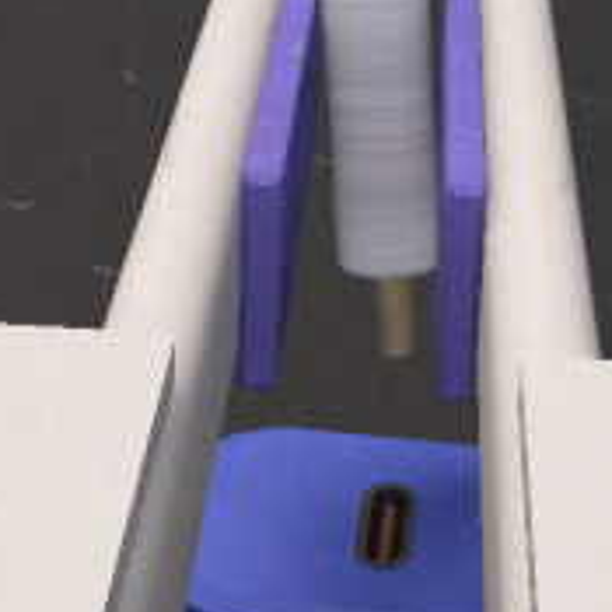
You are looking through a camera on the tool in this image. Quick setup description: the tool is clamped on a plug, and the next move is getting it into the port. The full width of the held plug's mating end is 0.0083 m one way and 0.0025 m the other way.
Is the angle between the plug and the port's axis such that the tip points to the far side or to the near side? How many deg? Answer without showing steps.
7.3° to the near side
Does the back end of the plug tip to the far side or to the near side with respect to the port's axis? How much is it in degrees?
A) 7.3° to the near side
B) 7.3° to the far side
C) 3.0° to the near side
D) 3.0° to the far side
B
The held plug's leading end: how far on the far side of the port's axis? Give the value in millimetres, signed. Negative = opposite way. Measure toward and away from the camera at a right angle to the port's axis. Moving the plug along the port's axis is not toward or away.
6.8
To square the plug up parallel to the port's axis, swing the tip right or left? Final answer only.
left
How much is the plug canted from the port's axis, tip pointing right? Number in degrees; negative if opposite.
6.2
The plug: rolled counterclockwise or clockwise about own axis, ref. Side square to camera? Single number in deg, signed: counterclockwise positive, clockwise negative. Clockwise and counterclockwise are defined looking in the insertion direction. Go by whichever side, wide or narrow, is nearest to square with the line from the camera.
-3.1
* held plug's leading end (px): (397, 336)
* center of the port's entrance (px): (386, 524)
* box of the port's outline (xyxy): [365, 489, 407, 562]
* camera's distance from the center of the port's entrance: 15.1 cm
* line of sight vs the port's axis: 53.1°
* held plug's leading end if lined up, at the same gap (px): (393, 386)
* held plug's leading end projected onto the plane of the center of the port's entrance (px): (390, 469)
